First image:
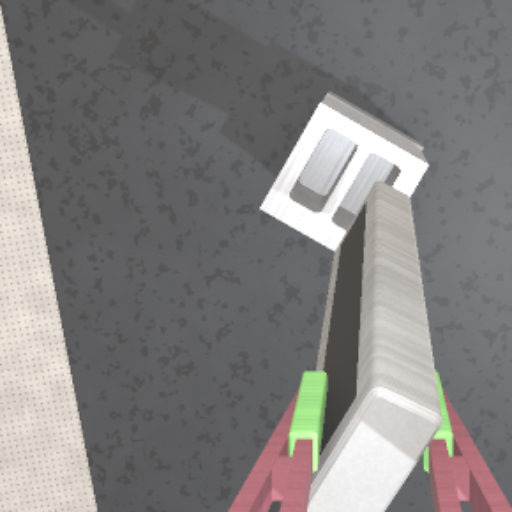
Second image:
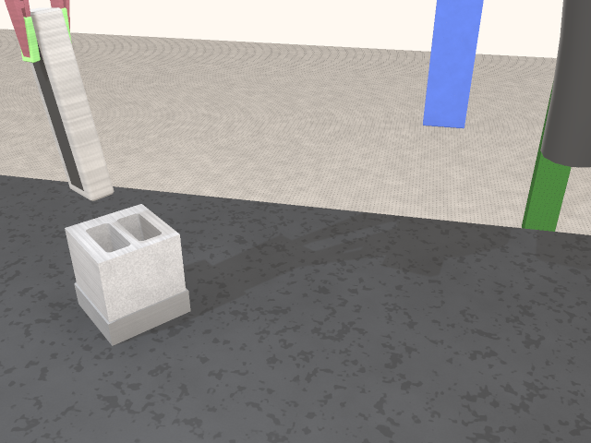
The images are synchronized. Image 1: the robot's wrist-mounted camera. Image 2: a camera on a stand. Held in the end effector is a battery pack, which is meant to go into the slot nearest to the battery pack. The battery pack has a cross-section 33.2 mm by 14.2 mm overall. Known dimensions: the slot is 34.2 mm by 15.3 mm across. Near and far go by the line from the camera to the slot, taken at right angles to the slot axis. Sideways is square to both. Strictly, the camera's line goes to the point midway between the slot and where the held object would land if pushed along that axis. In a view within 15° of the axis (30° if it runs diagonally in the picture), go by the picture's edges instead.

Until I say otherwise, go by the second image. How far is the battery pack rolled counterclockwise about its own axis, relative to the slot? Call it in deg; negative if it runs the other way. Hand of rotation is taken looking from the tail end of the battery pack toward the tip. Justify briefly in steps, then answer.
Across its tip, its midline runs from [82, 195] to [101, 187]
Matched to the slot, that would run from [82, 195] to [102, 187]
So it's rolled about 2° counterclockwise
Final answer: 2

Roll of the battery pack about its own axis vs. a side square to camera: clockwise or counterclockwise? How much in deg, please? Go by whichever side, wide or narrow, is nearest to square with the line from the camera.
17° counterclockwise

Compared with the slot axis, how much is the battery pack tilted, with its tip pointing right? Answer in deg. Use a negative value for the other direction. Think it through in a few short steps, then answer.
Tip at [92, 191]
50 mm back along its center line: [66, 106]
If it were straight, that would be at [76, 107]
The difference has a component of 10.4 px left
At about 1.98 px/mm, that's 10.4 / 1.98 = 5.3 mm
Its tail end leans asin(5.3 / 50) = 6° that way, so its tip points right
Final answer: 6

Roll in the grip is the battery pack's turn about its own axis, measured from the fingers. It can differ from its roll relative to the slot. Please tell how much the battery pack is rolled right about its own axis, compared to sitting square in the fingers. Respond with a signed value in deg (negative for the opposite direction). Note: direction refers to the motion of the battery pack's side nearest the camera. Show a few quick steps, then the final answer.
Across its tip, its midline runs from [82, 195] to [101, 187]
Square in the fingers, that would run from [85, 195] to [98, 187]
So it's rolled about 28° left
Final answer: -28

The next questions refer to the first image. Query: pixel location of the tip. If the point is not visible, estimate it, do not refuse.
[371, 225]

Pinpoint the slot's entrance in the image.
[366, 195]

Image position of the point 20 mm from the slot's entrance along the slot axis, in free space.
[365, 208]

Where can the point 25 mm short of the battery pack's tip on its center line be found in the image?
[371, 261]

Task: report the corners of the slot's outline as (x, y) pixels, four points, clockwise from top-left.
[370, 150], [402, 168], [361, 239], [329, 221]

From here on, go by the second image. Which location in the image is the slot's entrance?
[107, 237]

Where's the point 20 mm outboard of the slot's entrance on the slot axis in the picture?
[102, 207]

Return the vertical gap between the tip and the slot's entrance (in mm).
31.2

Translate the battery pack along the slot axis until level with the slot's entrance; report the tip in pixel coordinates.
[100, 238]

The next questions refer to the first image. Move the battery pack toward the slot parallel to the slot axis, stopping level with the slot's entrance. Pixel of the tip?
[372, 202]
